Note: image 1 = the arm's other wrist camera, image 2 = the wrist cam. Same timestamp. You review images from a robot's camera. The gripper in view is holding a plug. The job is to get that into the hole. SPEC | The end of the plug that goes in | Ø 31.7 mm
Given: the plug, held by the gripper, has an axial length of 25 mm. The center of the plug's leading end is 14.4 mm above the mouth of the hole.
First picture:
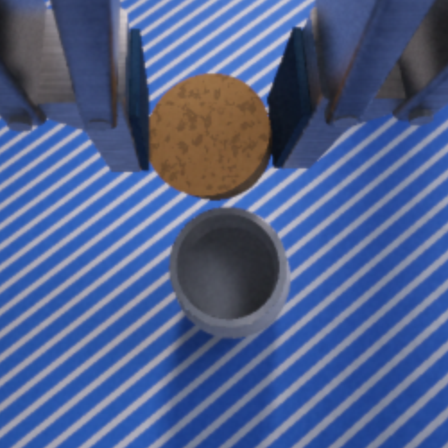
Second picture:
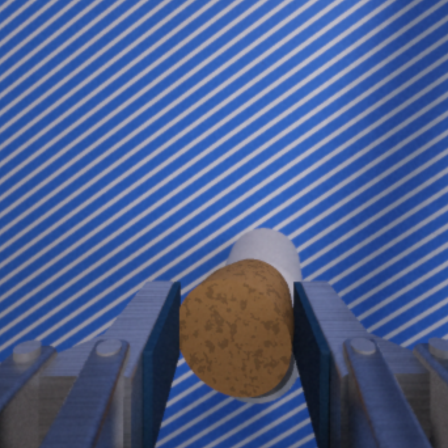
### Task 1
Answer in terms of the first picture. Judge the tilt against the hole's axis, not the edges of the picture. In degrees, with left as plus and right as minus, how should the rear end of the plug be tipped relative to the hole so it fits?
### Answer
-11°
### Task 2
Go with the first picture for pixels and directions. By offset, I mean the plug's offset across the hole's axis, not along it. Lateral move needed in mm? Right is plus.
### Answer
-1 mm
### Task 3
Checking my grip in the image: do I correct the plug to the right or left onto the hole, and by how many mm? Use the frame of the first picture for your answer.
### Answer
Left, 1 mm
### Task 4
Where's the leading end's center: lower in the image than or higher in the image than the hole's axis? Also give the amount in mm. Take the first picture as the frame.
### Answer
31 mm higher
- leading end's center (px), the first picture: x=226, y=156
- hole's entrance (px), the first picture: x=227, y=264
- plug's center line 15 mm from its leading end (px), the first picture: x=215, y=143
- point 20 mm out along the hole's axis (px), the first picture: x=225, y=257
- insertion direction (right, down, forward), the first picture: [0.09, 0.33, 0.94]
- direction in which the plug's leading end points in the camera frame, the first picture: [0.27, 0.27, 0.92]
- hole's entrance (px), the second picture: x=252, y=356
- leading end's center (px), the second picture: x=254, y=294
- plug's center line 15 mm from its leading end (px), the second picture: x=241, y=318
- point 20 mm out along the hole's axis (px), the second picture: x=247, y=394
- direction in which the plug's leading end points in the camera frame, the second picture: [0.28, -0.07, 0.96]
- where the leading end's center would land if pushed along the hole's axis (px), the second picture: x=257, y=277
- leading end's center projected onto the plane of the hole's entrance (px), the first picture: x=228, y=169
